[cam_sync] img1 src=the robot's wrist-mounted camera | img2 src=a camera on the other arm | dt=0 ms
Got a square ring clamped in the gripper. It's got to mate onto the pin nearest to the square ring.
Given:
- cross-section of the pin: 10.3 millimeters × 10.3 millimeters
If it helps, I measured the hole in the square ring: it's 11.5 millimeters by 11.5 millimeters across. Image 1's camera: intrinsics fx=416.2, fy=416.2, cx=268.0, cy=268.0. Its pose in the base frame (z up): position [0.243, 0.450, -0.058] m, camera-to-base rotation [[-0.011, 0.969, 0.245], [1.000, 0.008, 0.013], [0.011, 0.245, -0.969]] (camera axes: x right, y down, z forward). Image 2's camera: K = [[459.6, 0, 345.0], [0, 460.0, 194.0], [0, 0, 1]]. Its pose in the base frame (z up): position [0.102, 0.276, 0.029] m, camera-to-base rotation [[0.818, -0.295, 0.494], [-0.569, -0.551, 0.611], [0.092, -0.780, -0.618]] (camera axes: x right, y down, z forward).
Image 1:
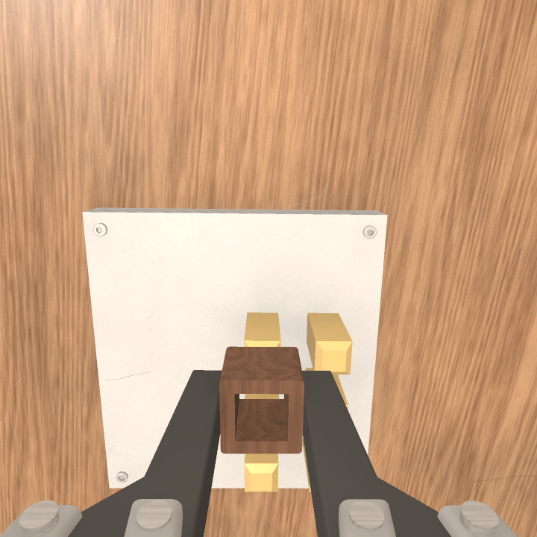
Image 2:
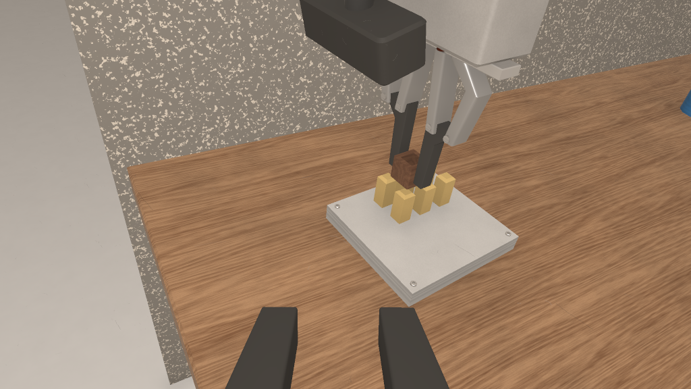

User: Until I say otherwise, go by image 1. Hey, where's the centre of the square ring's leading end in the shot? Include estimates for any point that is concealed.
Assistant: (261, 378)
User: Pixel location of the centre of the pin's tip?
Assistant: (262, 360)
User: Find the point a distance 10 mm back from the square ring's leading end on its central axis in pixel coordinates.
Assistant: (261, 400)
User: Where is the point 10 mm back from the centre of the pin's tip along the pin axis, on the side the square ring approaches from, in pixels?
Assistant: (262, 378)
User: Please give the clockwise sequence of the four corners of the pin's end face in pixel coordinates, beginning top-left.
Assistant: (250, 349), (274, 349), (273, 371), (250, 371)
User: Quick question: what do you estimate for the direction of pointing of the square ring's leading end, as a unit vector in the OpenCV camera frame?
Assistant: [-0.01, -0.25, 0.97]
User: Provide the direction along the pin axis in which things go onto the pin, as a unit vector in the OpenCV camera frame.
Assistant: [-0.01, -0.25, 0.97]
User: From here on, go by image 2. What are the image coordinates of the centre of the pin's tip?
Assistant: (405, 191)
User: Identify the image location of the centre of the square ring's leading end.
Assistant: (408, 179)
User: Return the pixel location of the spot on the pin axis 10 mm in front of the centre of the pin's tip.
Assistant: (408, 179)
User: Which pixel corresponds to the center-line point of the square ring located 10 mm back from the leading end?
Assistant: (410, 167)
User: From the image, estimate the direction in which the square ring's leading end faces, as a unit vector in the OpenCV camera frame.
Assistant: [-0.09, 0.78, 0.62]
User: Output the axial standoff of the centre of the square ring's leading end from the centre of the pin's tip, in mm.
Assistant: 11
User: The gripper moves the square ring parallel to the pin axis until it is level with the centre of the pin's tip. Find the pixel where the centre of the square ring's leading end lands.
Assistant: (405, 191)
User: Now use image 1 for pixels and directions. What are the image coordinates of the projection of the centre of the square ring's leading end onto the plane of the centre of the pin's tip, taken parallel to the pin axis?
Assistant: (262, 359)
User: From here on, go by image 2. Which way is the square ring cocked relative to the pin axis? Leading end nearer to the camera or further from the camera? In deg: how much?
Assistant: 0°
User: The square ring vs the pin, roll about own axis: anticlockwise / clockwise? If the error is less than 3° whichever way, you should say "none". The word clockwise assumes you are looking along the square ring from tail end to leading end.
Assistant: none
